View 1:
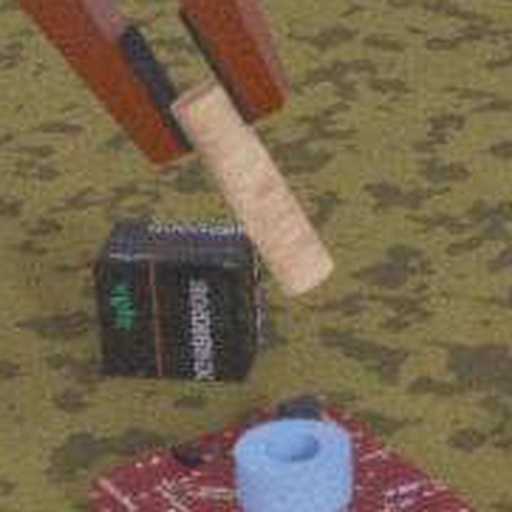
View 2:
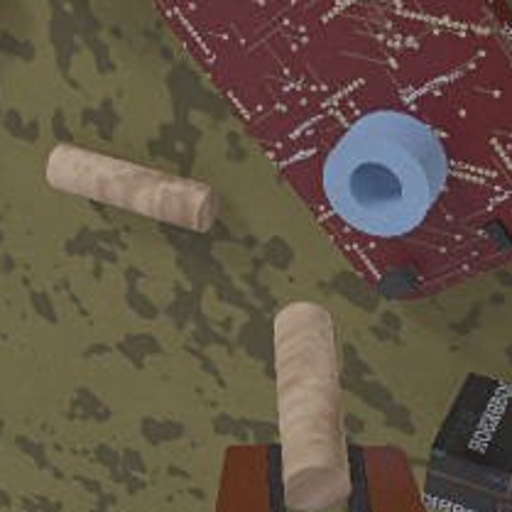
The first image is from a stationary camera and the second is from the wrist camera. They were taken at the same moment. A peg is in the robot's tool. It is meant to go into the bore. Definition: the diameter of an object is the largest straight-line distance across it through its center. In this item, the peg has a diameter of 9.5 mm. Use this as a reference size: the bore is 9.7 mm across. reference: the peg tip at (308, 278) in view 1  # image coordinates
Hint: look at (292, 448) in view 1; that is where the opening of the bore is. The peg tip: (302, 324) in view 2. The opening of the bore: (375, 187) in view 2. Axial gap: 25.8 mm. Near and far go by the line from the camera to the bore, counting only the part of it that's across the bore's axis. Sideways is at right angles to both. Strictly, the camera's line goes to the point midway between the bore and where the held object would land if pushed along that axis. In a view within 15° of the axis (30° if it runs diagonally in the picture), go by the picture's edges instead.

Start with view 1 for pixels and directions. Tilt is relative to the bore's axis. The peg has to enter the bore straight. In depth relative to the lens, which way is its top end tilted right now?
Away from the lens
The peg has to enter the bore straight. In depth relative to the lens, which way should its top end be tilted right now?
Toward the lens
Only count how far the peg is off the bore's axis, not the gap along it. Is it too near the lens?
No
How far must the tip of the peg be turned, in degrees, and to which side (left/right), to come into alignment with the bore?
27 degrees, left
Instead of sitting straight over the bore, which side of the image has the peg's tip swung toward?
Right
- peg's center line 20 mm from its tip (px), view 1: (247, 178)
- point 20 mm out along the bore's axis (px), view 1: (287, 341)
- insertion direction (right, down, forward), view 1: [0.07, 0.84, 0.55]
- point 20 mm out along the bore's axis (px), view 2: (329, 251)
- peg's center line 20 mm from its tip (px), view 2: (310, 408)
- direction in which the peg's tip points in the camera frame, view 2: [0.02, -0.68, 0.73]
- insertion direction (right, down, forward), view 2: [0.47, -0.63, 0.61]
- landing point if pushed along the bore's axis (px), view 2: (361, 240)
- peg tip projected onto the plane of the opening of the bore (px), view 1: (315, 414)
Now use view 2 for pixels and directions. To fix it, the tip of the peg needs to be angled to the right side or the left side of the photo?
It needs to be angled to the right side.
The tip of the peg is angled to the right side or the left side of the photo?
It is angled to the left side.
